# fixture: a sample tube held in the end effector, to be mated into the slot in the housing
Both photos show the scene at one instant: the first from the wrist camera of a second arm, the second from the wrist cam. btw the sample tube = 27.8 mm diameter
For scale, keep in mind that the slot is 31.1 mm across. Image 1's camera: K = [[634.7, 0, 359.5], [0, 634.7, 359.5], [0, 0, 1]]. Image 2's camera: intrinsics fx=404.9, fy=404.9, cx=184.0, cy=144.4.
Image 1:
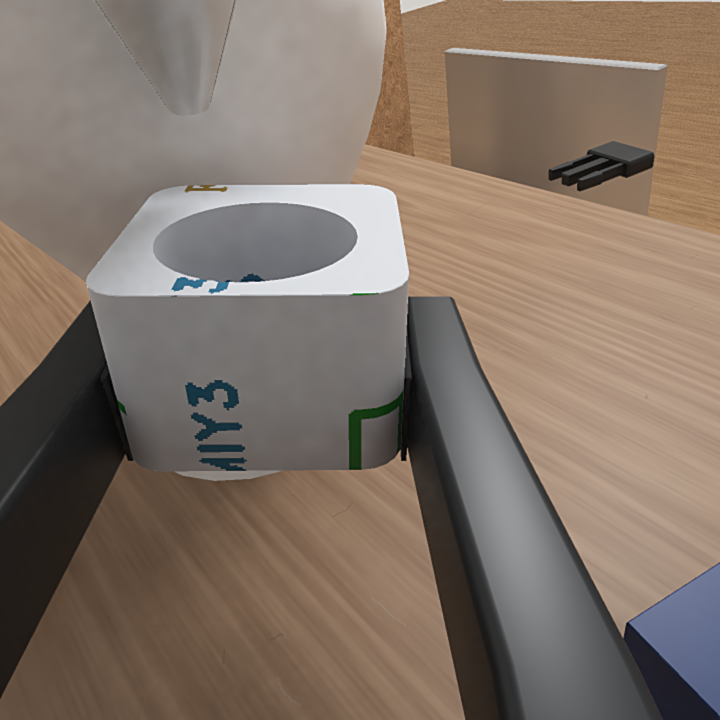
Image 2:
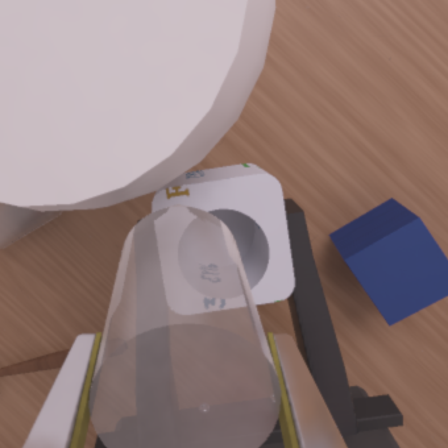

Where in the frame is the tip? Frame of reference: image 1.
(188, 106)
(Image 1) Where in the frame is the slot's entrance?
(257, 237)
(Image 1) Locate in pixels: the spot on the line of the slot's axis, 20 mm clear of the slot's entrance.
(243, 99)
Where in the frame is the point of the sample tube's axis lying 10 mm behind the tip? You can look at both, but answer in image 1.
(176, 42)
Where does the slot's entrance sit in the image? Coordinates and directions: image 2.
(223, 254)
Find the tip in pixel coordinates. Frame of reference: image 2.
(178, 215)
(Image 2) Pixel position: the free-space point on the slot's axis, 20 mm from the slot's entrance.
(230, 277)
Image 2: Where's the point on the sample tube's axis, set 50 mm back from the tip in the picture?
(183, 335)
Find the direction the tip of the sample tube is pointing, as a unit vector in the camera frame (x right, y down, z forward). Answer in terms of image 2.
[-0.03, -0.26, 0.96]
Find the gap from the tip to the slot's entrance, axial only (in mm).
15.2 mm
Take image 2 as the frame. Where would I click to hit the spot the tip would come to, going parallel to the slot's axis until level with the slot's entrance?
(179, 204)
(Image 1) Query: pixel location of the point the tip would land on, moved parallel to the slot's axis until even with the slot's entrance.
(201, 195)
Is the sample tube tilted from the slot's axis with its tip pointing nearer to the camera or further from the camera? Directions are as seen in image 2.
nearer
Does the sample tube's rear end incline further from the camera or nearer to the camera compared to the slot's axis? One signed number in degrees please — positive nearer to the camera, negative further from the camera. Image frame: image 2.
-11
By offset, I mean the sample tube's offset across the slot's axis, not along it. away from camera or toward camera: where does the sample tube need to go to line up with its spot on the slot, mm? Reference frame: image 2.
away from camera, 19.1 mm
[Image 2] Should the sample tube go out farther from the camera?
Yes
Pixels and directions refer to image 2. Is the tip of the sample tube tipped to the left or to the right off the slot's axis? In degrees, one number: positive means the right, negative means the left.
0
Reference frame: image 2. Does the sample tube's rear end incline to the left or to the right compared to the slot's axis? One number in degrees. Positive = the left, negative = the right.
0
